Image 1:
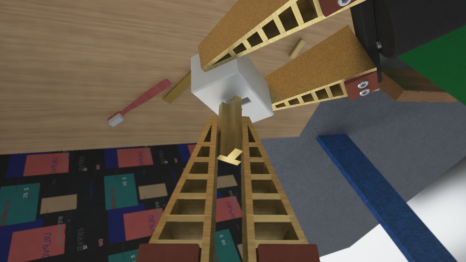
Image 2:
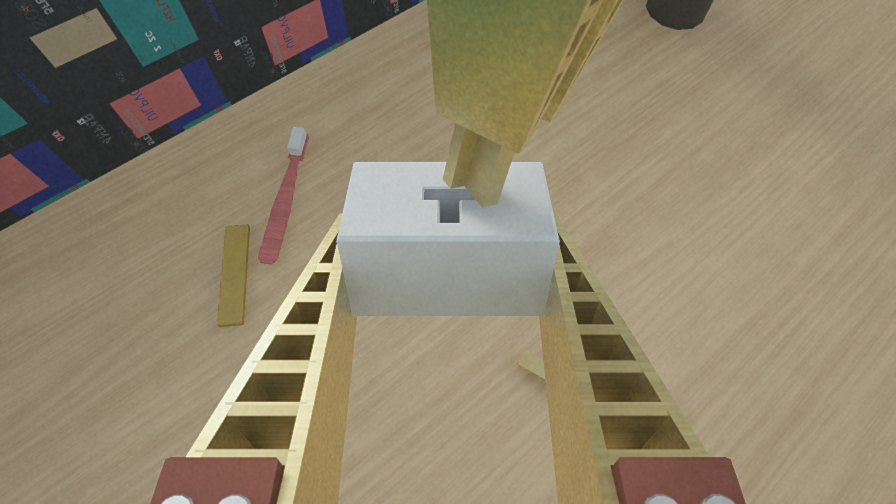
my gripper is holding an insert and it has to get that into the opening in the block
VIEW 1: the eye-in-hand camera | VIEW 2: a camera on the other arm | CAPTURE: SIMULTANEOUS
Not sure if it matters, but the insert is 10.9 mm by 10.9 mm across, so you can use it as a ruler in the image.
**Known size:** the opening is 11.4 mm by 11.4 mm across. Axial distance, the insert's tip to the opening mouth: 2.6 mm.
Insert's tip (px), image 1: (232, 103)
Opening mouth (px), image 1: (240, 103)
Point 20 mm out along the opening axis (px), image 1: (243, 134)
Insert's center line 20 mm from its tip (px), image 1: (232, 131)
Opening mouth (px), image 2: (449, 203)
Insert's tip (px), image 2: (476, 189)
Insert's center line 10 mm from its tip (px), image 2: (487, 151)
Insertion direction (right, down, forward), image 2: [0.00, 0.70, 0.71]
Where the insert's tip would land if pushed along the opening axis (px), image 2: (475, 199)
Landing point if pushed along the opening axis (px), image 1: (232, 99)
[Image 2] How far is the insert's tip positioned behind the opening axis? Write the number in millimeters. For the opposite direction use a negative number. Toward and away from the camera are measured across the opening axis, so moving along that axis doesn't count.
1.8
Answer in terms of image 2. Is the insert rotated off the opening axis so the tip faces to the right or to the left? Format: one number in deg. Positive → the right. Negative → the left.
-11
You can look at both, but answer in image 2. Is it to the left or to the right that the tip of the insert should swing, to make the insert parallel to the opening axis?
Right
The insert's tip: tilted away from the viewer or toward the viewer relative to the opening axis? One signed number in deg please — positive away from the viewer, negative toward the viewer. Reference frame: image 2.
0
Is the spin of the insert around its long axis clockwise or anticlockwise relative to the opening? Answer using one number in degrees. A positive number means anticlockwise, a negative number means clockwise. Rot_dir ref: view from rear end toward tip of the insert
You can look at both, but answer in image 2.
30
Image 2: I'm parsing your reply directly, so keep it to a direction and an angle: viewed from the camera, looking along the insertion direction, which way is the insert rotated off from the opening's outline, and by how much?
counterclockwise 30°
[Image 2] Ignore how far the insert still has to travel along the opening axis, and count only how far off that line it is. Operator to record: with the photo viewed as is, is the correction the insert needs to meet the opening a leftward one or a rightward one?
Leftward
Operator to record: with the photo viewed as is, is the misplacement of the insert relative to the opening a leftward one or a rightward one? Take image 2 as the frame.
Rightward
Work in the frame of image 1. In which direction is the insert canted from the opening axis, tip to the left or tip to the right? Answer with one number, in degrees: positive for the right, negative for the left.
4
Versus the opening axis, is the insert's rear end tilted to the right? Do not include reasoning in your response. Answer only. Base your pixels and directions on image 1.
No
